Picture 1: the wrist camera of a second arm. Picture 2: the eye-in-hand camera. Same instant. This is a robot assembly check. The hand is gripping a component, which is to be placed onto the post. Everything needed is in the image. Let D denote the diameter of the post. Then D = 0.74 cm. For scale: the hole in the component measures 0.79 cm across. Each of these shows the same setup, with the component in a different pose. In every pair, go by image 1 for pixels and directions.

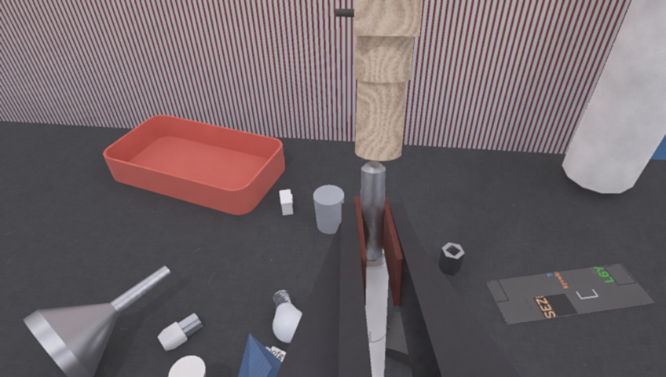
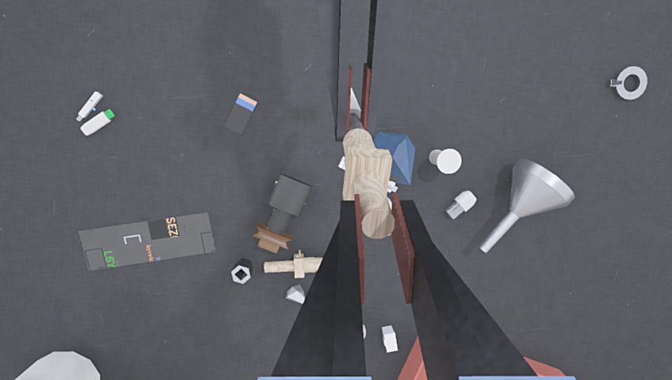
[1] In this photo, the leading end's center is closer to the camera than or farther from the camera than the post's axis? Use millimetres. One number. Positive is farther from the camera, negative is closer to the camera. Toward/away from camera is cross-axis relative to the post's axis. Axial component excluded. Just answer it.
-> 1
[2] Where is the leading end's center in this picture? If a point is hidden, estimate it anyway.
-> [378, 153]
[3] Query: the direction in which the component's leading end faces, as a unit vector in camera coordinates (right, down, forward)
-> [-0.01, 0.91, 0.40]

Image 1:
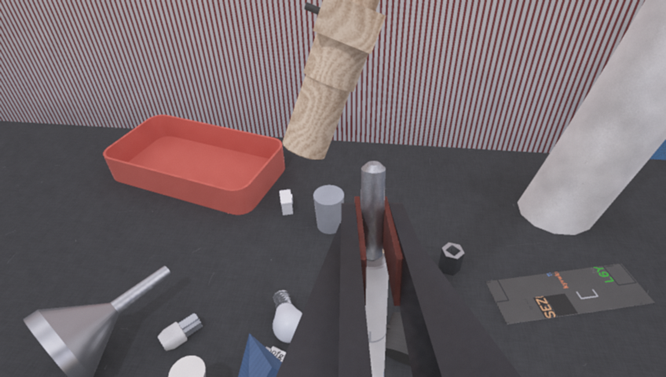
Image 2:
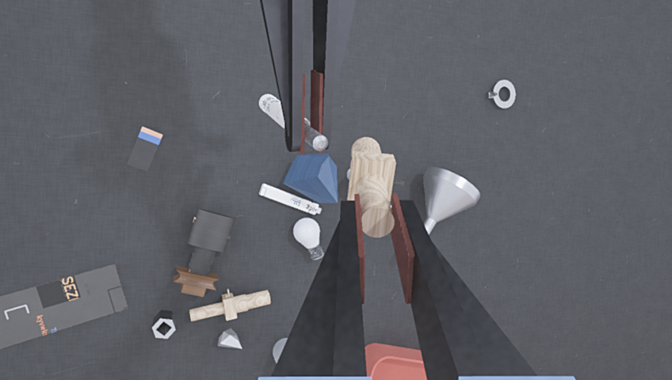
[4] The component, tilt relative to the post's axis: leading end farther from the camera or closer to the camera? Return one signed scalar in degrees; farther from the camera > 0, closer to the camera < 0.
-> -2.0
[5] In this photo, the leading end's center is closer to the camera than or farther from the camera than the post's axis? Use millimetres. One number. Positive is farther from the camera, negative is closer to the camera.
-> 4
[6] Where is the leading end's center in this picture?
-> [303, 150]
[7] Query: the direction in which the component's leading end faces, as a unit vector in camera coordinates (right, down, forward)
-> [-0.35, 0.87, 0.35]

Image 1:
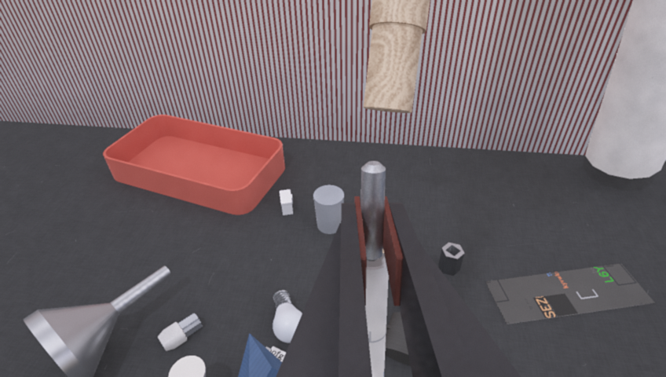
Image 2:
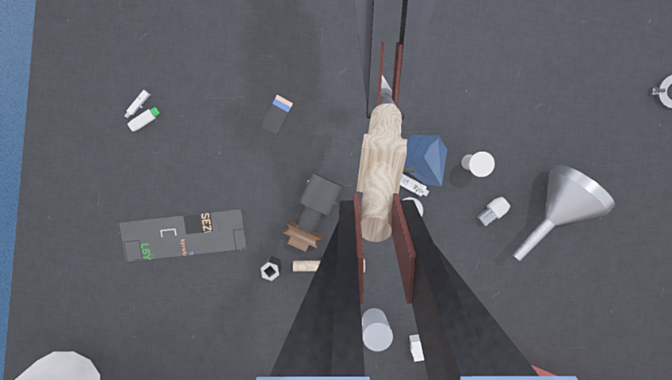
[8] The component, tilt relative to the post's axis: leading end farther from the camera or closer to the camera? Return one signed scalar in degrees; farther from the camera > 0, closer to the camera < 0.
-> -16.2
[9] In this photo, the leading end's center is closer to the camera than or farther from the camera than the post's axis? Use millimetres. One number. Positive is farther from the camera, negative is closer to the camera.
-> 0
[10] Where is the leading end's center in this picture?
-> [387, 110]
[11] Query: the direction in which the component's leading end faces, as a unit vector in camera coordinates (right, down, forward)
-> [-0.11, 0.98, 0.14]

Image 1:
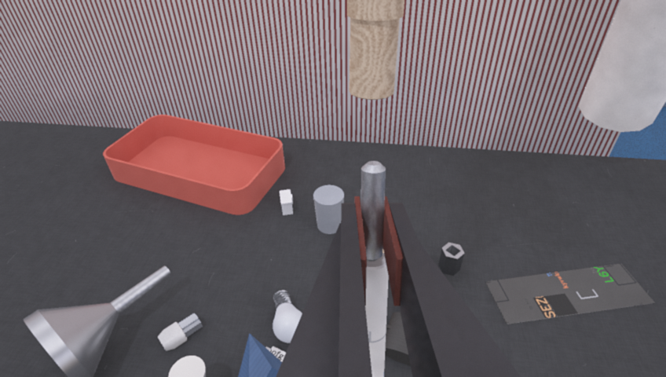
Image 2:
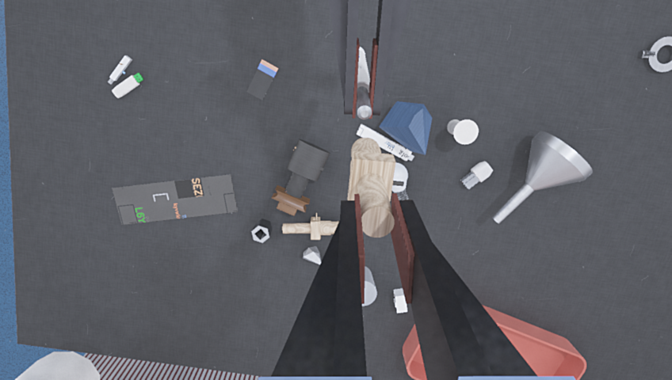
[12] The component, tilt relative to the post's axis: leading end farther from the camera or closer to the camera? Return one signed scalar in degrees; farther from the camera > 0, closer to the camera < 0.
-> 8.9
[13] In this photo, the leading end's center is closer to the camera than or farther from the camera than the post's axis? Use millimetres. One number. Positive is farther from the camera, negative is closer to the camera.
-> 11
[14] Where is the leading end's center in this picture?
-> [371, 91]
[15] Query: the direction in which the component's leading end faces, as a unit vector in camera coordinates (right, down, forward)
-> [0.00, 0.84, 0.54]

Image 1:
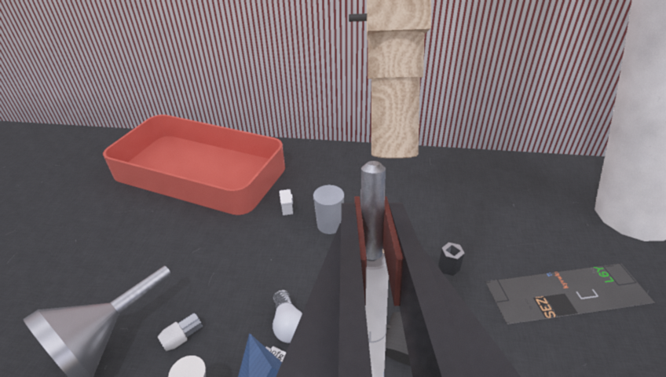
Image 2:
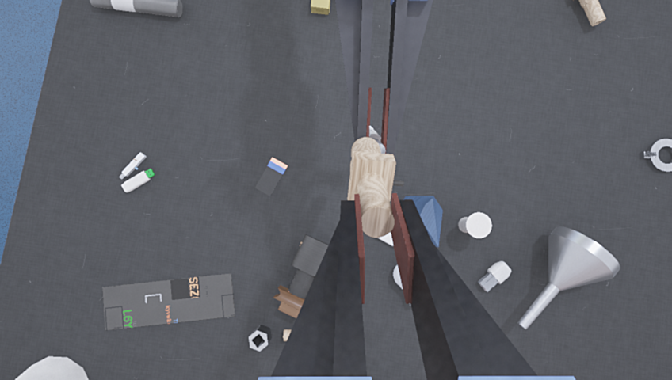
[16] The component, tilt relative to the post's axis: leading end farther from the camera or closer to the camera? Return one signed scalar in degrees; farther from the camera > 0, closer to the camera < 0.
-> -10.8
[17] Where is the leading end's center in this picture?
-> [394, 154]
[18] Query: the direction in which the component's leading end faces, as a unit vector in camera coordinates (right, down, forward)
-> [0.02, 0.97, 0.22]

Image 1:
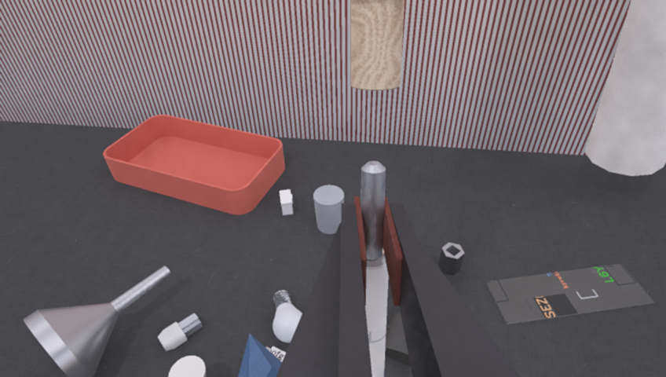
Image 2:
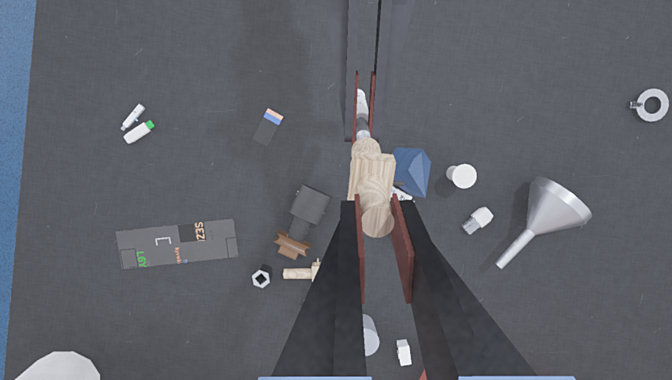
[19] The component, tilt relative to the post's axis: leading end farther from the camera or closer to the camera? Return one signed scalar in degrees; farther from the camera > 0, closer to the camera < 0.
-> 0.0
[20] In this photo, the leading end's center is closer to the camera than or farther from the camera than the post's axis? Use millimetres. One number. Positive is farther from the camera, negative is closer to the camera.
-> 0
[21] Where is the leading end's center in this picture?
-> [375, 86]
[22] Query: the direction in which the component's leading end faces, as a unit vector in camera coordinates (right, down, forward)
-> [0.02, 0.91, 0.40]
